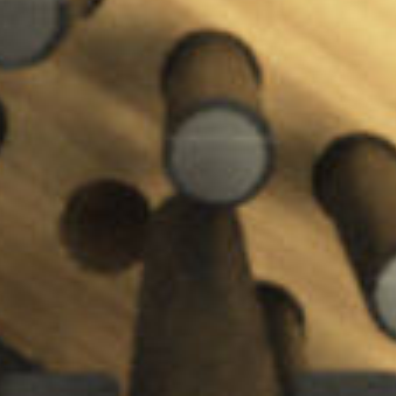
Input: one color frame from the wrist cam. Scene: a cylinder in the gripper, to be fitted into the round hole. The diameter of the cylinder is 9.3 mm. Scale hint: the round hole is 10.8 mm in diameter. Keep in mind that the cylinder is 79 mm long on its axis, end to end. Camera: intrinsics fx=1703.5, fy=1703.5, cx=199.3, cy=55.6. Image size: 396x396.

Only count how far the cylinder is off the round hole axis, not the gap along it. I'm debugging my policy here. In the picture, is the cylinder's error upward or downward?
Upward

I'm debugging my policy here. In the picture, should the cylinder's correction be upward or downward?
Downward

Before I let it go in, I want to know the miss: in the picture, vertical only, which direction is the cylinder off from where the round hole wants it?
Up

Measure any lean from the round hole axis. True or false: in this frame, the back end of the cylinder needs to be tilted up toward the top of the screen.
False

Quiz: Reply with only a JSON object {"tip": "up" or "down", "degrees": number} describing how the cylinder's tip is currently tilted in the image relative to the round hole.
{"tip": "down", "degrees": 2}

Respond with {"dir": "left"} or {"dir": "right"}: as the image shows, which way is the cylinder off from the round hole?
{"dir": "right"}

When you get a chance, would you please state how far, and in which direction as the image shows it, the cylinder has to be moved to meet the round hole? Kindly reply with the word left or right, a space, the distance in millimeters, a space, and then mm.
left 9.5 mm

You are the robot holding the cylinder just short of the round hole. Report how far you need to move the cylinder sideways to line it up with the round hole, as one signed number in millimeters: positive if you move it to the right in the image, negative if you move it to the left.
-9.5 mm
